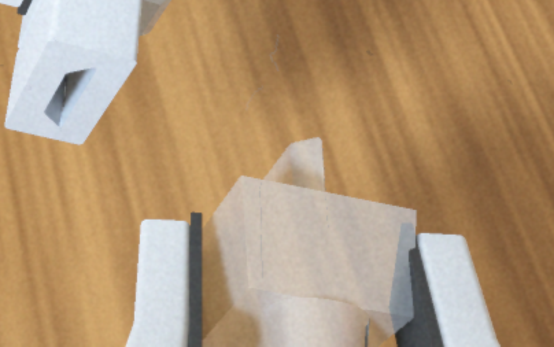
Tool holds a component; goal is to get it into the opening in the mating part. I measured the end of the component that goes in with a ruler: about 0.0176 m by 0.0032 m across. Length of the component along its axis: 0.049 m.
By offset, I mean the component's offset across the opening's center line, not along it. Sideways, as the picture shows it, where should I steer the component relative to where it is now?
Further left

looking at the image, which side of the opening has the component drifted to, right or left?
right

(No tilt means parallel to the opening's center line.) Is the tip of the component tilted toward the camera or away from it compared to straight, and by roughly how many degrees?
Away from the camera, 4°

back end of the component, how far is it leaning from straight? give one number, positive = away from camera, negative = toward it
-4°

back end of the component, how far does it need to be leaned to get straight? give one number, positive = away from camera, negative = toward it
+4°

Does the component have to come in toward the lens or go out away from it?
in

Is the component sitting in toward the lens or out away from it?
out

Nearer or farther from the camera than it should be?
farther

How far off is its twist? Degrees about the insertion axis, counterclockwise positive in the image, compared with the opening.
+3

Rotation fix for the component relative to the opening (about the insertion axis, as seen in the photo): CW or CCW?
CW

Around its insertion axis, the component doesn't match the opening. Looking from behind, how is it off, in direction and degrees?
Counter-clockwise by 3°

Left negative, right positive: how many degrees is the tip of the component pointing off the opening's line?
-2°

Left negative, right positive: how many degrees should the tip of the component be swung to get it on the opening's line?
2°
